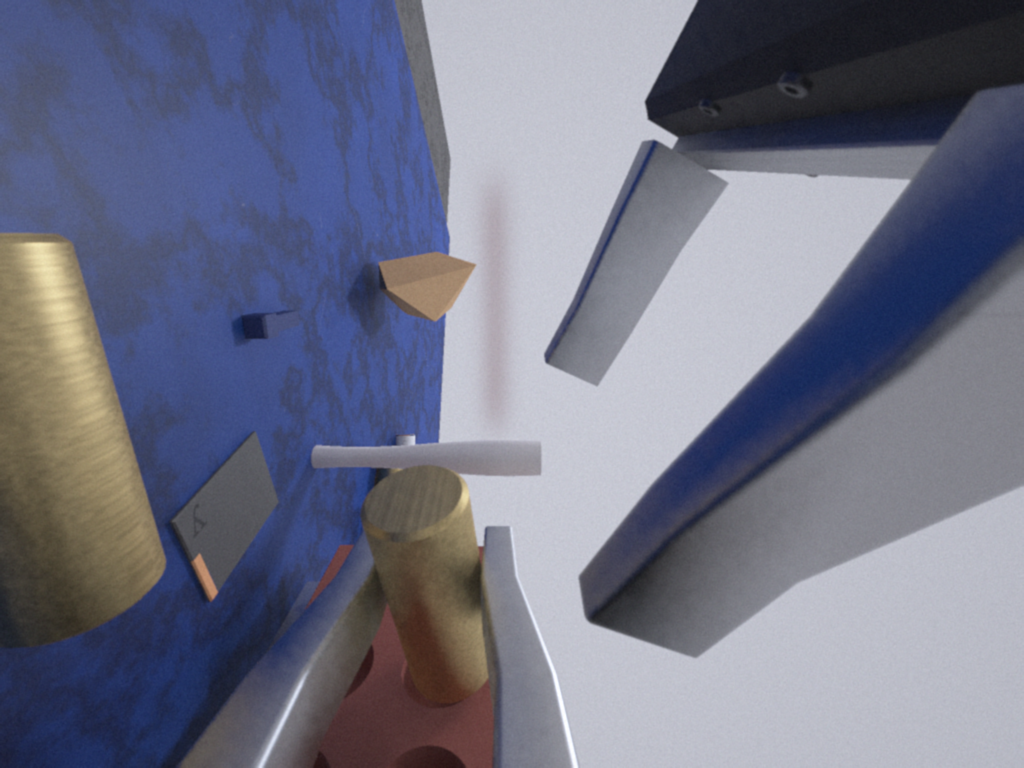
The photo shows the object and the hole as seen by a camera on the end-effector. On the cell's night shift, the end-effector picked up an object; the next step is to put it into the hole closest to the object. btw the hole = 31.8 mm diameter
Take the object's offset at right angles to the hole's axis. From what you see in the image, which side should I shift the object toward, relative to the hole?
The left

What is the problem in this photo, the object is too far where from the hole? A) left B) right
B

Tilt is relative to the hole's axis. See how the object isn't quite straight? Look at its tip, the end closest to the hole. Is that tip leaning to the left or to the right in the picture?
Right

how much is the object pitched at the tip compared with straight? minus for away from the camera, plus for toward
-7°

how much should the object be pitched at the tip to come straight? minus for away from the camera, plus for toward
+7°

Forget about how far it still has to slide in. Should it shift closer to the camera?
No

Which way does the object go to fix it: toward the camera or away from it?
Away from the camera, 4.4 mm.
